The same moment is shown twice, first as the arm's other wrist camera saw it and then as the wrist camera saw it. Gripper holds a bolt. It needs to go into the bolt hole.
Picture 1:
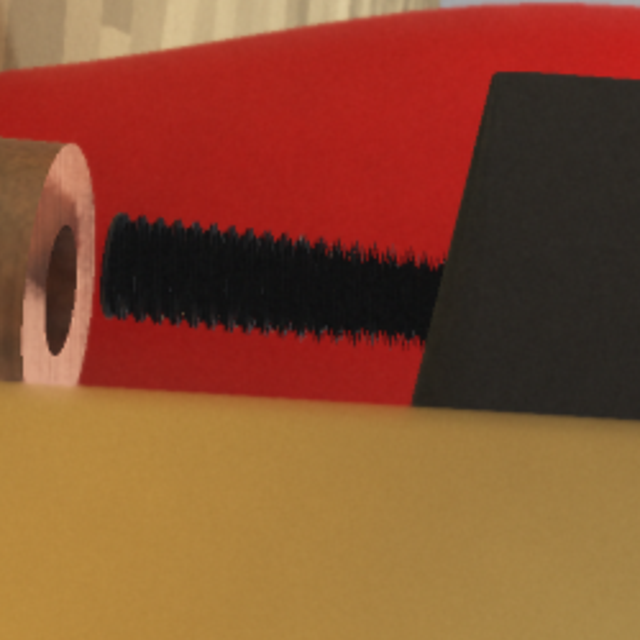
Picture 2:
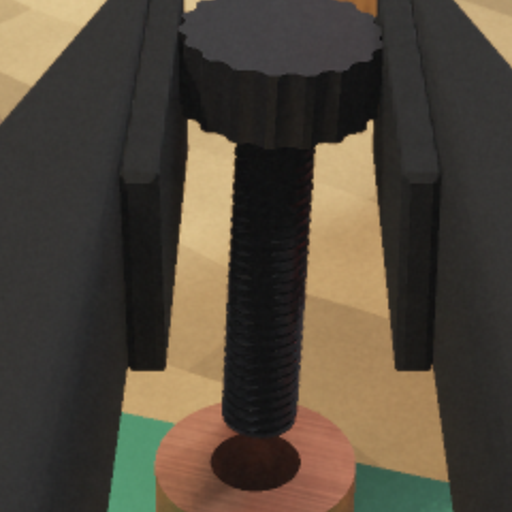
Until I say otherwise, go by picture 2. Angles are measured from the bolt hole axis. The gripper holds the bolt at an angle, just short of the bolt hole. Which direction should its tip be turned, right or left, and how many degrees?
Right, 2.3 degrees
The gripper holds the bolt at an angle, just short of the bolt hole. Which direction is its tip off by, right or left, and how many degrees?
Left, 2.3 degrees
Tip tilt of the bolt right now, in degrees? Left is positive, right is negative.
+2.3°
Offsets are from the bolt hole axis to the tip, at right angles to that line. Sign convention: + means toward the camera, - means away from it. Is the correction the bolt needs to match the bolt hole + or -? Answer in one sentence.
The correction is +.
